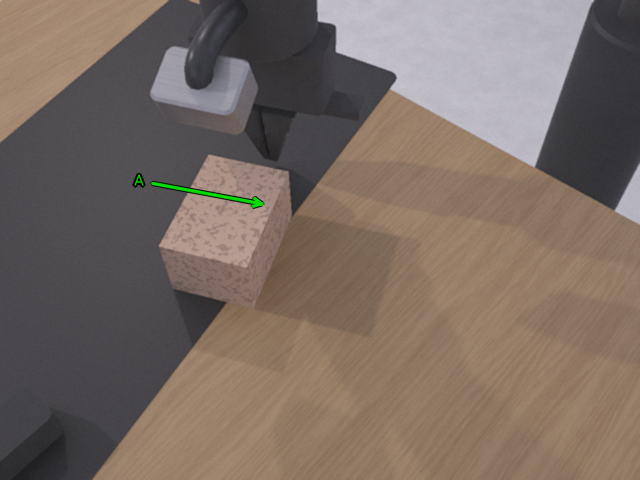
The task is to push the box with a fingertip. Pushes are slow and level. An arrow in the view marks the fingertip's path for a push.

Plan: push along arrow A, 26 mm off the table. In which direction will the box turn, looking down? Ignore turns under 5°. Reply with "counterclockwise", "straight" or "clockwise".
clockwise
